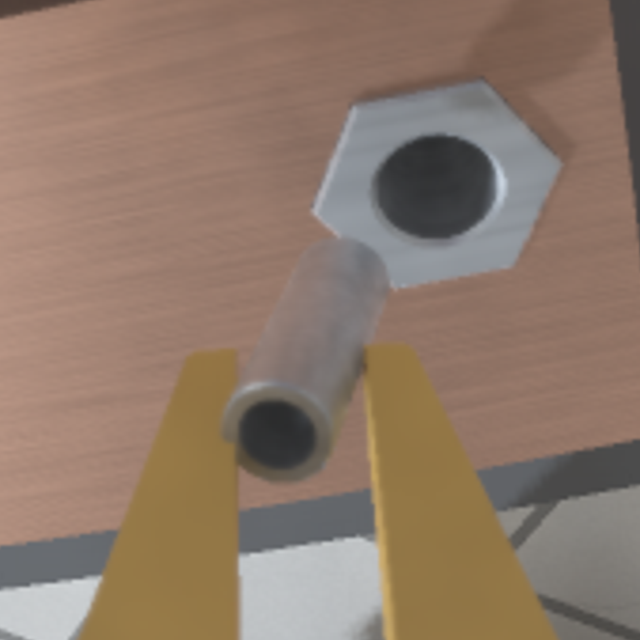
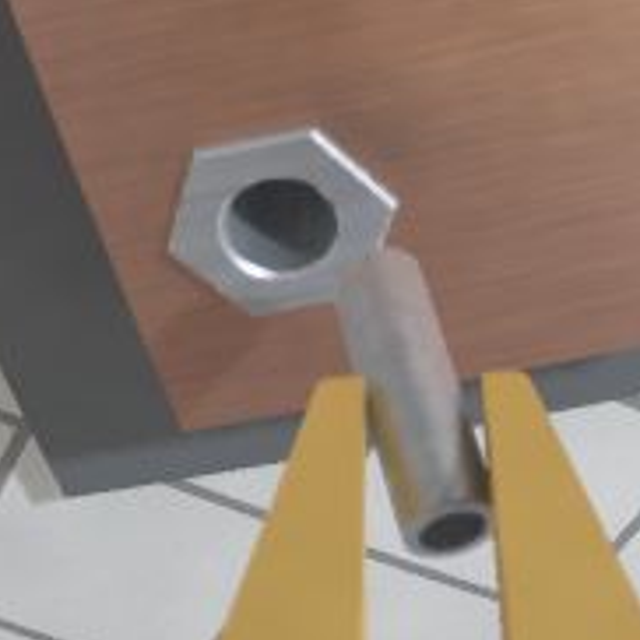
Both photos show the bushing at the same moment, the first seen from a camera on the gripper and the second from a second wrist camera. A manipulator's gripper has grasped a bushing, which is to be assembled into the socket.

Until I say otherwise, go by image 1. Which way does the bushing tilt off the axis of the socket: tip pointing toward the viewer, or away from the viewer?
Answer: Away
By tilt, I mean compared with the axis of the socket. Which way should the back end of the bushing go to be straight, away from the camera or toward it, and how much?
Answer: Away from the camera, 13 degrees.
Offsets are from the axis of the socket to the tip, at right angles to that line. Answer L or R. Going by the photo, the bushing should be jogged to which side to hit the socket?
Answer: R
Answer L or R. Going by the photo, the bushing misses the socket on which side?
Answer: L
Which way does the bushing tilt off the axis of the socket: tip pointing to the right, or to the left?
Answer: Right
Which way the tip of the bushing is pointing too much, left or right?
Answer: It points too much to the right.
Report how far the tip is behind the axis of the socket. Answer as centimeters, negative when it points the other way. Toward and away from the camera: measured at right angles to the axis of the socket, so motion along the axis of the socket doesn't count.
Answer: 0.08
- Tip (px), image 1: [341, 281]
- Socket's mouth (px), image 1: [437, 191]
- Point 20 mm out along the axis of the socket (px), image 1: [463, 351]
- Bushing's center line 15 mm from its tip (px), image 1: [302, 374]
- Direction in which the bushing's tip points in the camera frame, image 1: [0.17, -0.33, 0.93]
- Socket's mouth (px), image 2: [280, 229]
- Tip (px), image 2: [375, 279]
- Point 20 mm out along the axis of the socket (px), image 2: [271, 394]
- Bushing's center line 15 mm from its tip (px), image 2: [423, 436]
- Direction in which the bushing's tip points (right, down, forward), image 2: [-0.25, -0.70, 0.67]
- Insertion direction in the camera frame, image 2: [-0.06, -0.57, 0.82]
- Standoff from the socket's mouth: 0.92 cm
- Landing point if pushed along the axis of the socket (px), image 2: [373, 209]
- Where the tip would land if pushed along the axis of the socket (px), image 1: [337, 212]
